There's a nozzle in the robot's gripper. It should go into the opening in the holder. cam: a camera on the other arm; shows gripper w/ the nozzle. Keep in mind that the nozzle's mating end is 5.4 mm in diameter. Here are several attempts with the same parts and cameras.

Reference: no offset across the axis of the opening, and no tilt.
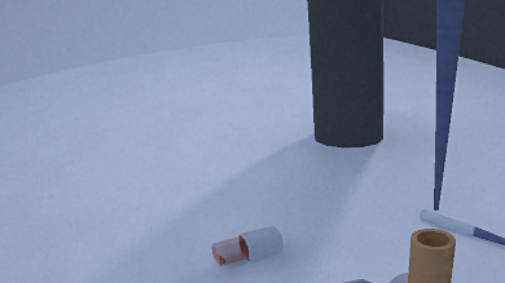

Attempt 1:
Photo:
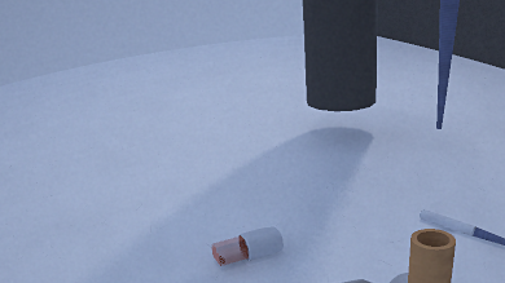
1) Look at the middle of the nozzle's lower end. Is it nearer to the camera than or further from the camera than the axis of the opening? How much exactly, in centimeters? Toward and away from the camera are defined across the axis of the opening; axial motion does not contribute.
0.3 cm further
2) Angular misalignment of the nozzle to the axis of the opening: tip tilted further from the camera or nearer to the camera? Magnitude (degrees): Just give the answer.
3° further
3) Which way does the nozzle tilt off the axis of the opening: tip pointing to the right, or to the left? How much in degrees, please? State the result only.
1° left
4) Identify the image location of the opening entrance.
(433, 238)

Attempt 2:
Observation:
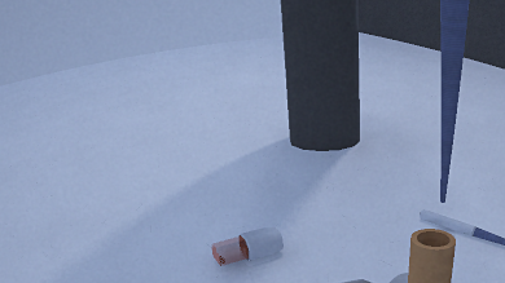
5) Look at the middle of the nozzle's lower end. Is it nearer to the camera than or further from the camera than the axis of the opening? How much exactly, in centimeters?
0.1 cm nearer
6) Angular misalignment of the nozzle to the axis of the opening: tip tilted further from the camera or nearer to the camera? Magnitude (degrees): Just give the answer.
6° further
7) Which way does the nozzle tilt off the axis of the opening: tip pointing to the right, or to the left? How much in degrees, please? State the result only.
1° right
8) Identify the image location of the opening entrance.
(433, 238)
